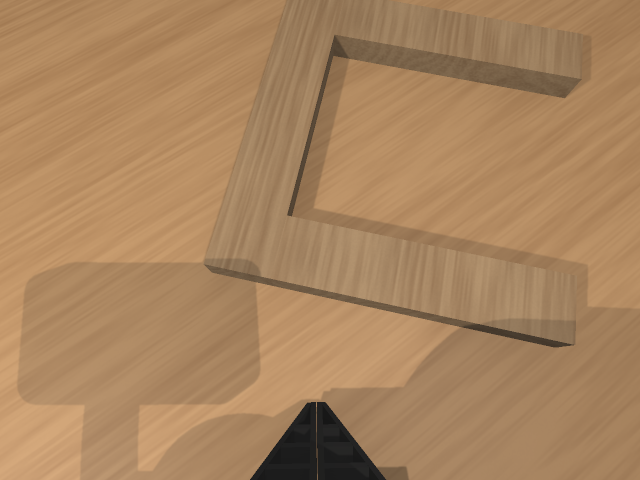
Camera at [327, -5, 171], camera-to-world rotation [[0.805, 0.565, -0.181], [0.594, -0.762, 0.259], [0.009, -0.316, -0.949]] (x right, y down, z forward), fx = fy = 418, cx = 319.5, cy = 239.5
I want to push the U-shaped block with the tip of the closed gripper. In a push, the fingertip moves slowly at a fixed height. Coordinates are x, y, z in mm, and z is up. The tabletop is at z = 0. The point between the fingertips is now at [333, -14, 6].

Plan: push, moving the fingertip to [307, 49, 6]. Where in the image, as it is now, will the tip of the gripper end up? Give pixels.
[355, 239]

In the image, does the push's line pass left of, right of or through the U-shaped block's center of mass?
Through it

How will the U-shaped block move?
It slides along with almost no turn.
